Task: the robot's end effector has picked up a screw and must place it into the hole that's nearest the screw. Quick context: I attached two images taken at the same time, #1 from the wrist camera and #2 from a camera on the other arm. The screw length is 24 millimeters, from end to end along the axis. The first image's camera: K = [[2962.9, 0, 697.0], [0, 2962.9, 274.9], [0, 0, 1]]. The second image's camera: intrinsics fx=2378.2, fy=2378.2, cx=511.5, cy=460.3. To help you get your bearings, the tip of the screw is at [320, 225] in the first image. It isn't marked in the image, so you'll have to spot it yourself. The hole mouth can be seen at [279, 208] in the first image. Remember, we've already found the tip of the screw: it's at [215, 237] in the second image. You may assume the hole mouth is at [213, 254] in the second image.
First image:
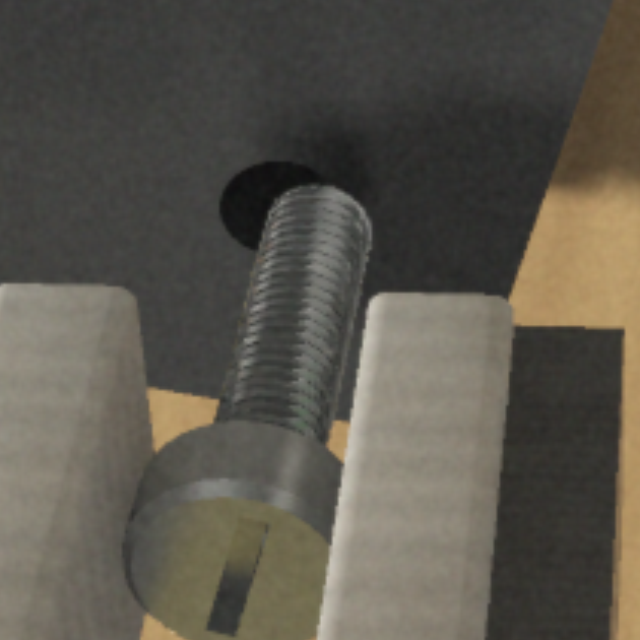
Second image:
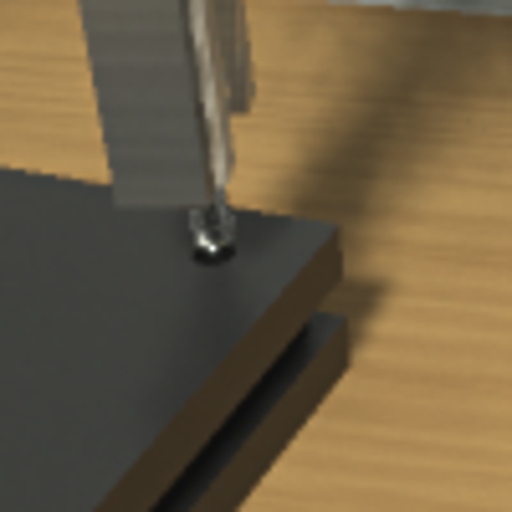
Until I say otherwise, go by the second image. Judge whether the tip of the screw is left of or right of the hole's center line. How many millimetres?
Right, 0.4 mm

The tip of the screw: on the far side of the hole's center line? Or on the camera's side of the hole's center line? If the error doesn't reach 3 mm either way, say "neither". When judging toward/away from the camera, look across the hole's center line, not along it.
neither
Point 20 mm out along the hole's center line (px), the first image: [271, 496]
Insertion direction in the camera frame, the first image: [-0.09, -0.62, 0.78]
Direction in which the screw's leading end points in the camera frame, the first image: [0.03, -0.60, 0.80]
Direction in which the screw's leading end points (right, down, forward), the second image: [0.06, 0.73, 0.68]
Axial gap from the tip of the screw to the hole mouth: 1.4 mm
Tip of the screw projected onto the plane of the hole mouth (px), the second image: [216, 246]
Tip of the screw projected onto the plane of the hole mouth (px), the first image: [320, 207]
